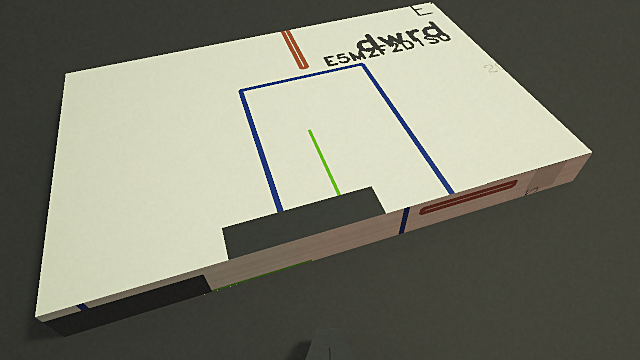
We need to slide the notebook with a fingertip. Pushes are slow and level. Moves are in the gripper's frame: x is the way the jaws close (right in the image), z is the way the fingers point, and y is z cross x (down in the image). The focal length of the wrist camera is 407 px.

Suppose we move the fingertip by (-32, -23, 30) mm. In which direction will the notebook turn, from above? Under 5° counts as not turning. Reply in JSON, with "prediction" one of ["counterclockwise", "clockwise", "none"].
{"prediction": "clockwise"}
